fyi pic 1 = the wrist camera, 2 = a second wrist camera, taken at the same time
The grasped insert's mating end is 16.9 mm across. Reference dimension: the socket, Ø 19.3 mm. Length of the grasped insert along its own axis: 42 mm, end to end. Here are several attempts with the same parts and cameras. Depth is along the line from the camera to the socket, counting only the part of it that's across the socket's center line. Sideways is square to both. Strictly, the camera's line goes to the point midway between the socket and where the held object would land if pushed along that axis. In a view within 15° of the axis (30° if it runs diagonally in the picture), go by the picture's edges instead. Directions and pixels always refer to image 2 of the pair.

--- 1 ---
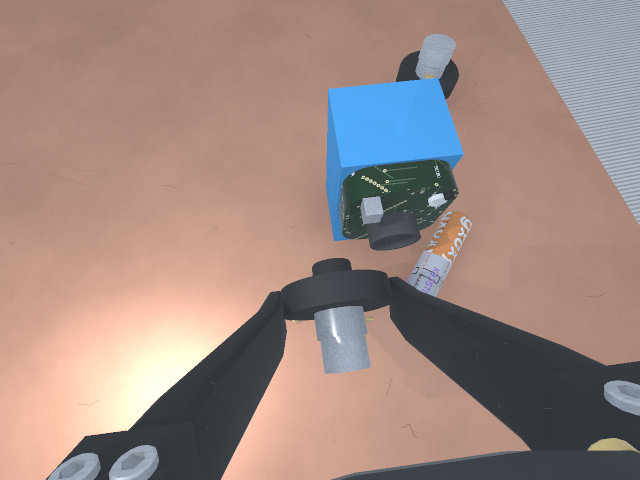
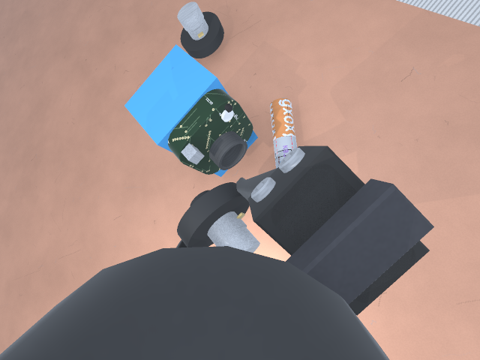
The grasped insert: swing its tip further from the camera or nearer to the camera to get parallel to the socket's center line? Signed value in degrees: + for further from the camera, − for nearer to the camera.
-1.7
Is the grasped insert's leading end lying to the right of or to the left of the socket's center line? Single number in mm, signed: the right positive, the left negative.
-33.3
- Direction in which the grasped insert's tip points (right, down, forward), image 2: [-0.65, -0.65, 0.40]

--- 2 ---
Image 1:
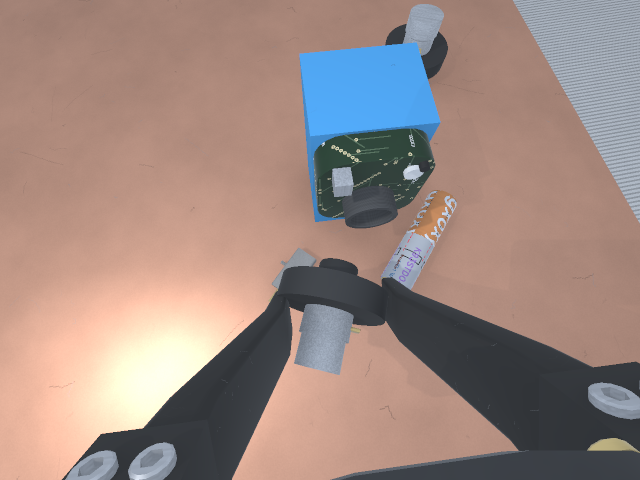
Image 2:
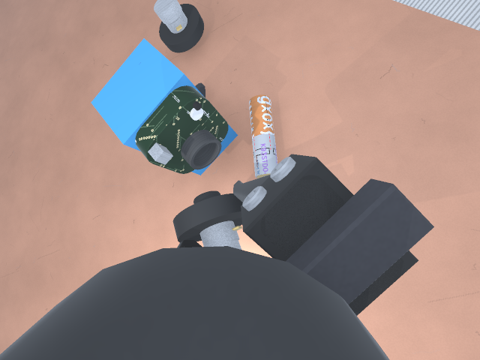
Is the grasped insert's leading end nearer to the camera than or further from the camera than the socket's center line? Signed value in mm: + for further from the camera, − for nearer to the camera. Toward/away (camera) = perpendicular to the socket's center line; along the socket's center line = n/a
3.3
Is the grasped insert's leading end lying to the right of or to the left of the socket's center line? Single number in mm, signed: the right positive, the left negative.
-17.2
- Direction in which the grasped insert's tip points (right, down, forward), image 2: [-0.35, -0.86, 0.37]

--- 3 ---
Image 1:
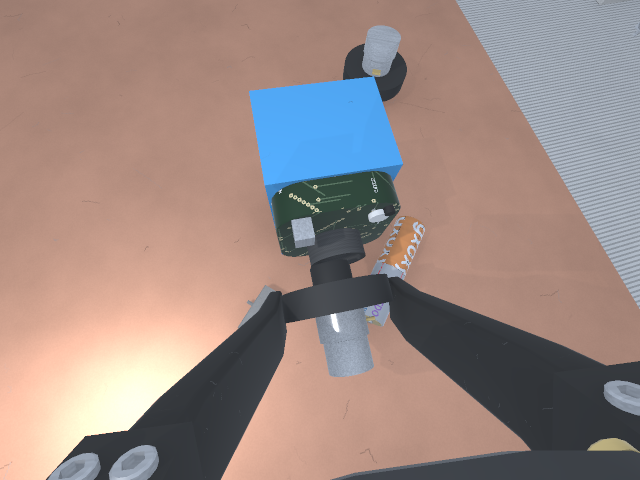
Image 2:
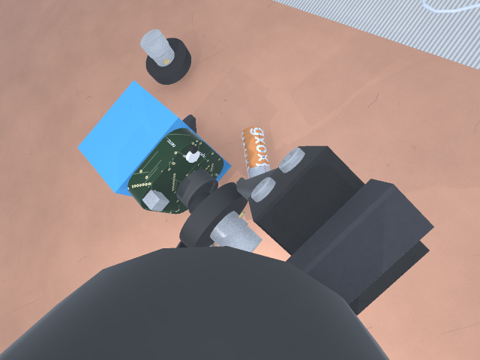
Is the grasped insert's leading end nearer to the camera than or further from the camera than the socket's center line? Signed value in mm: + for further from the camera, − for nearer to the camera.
0.0
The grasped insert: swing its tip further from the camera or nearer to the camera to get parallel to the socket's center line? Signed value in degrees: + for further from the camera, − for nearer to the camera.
3.8
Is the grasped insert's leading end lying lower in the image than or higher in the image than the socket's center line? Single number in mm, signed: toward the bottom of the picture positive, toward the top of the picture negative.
4.4
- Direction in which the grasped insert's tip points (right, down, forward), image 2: [-0.73, -0.62, 0.28]

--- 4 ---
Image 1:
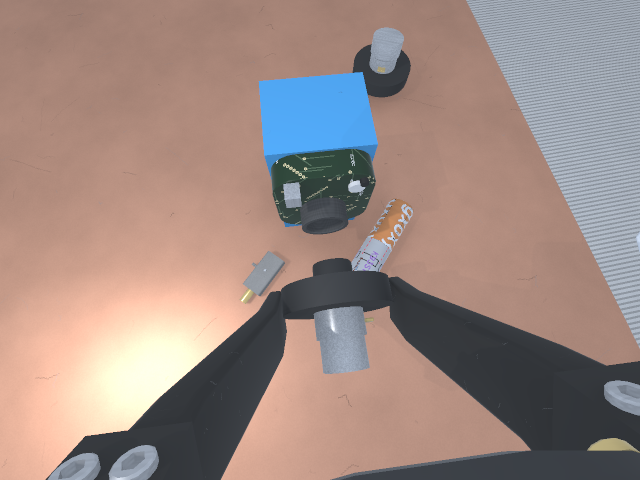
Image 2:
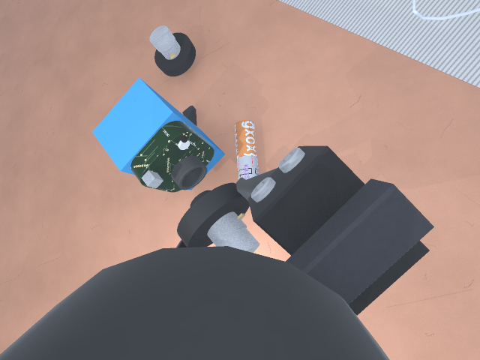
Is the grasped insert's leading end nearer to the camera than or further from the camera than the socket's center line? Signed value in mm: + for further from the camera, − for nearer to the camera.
-16.9
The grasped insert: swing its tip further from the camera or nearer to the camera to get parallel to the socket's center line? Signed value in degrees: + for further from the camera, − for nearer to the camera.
-2.5
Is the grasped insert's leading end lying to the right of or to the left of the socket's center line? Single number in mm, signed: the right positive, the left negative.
-5.4
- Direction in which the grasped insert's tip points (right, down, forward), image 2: [-0.64, -0.66, 0.38]

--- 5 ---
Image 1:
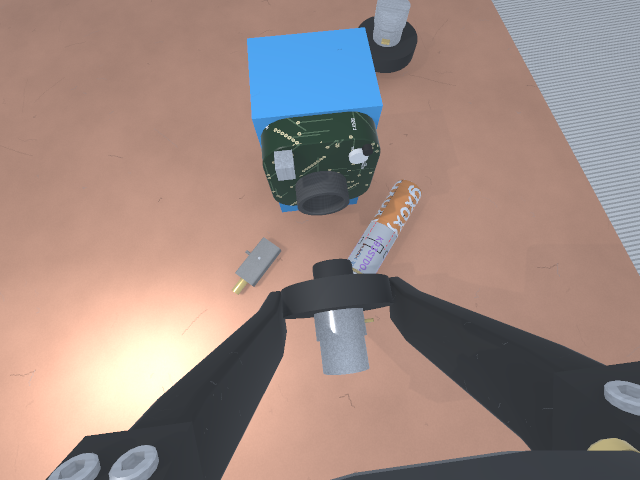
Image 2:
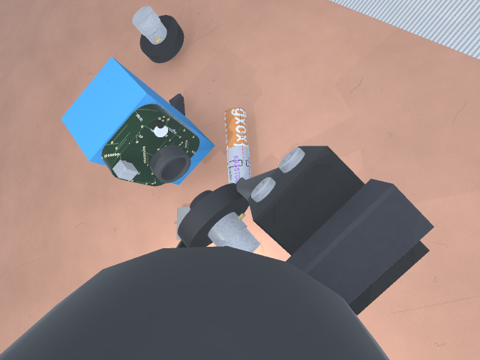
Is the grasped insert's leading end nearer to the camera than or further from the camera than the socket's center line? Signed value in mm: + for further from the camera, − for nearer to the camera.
0.0
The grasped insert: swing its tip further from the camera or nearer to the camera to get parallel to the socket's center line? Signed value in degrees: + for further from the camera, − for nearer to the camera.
0.0
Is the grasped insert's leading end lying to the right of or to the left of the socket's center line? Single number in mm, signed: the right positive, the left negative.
0.0
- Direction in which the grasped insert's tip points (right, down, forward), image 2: [-0.66, -0.67, 0.34]
